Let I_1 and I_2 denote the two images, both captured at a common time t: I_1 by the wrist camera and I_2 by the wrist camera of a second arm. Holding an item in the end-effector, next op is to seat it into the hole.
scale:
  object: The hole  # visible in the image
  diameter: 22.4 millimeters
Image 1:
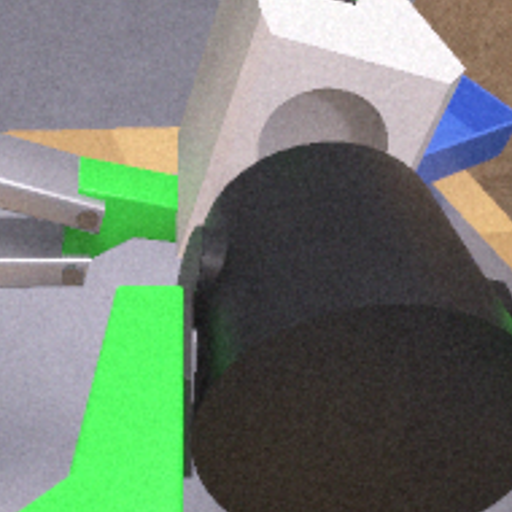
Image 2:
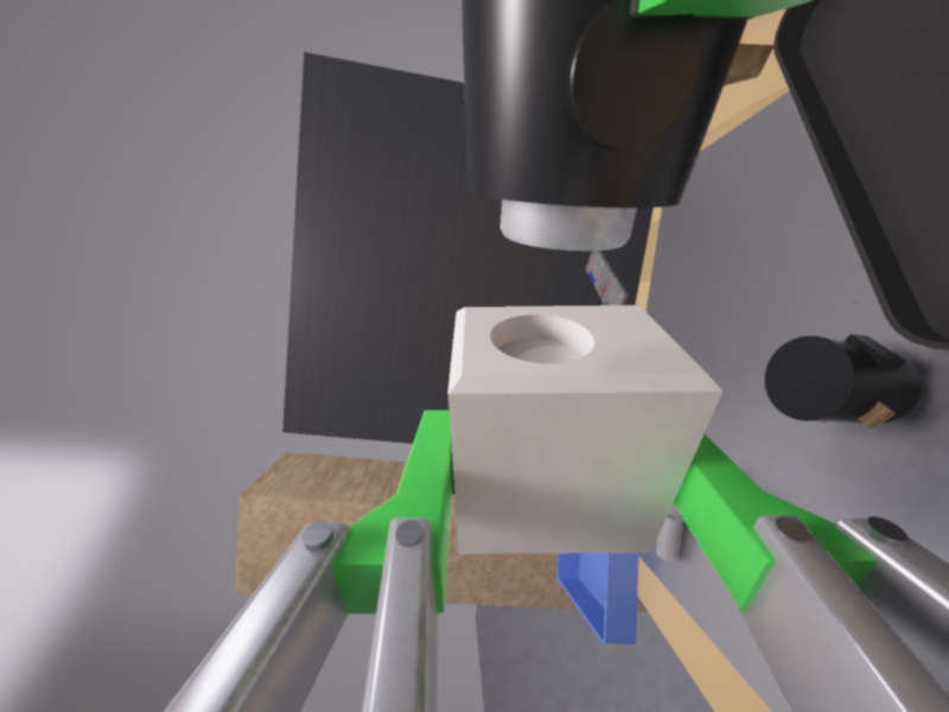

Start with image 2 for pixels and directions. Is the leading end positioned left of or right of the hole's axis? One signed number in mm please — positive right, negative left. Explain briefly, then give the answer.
Leading end at (562, 236), hole at (540, 336)
Gap along the axis ≈ 22.4 mm
Pushed straight in, it lands at (549, 347)
Its miss has a component of 9.9 px right
Scale that way ≈ 4.77 px/mm
Offset = 9.9 / 4.77 = 2.1 mm
So: +2.1
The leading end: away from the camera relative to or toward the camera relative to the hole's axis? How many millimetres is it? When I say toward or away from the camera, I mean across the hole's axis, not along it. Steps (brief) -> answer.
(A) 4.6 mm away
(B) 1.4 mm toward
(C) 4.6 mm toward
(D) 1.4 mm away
Image 2: leading end at (562, 236), hole at (540, 336)
Image 1: leading end at (312, 217), hole at (322, 148)
Let g be the gap along the axis, d the offset away from image 2's camera, and s the offset to the right in image 2
s ≈ 2.1 mm
In image 2 it looks 17.6 mm out along the axis: 0.88 g + 0.47 d - 0.01 s = 17.6
In image 1 it looks -4.6 mm across the axis (right is positive): 0.65 d - 0.76 s = -4.6
Solving: g = 22.5 mm, d = -4.6 mm
So: C
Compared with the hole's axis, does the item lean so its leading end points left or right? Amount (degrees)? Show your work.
Leading end at (562, 236)
20 mm back along its center line: (584, 93)
If it were straight, that would be at (578, 93)
The difference has a component of 5.6 px right
At about 7.15 px/mm, that's 5.6 / 7.15 = 0.8 mm
Its back end leans asin(0.8 / 20) = 2° that way, so its leading end points left
So: Left, 2 degrees
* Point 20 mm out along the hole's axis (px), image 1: (343, 210)
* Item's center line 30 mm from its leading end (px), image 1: (352, 369)
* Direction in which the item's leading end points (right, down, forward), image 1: [-0.02, -0.52, 0.85]
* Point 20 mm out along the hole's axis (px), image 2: (549, 243)
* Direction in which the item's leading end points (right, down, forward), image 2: [-0.03, 0.86, 0.50]
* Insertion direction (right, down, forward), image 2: [0.01, 0.85, 0.52]
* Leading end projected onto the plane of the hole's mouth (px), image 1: (293, 146)
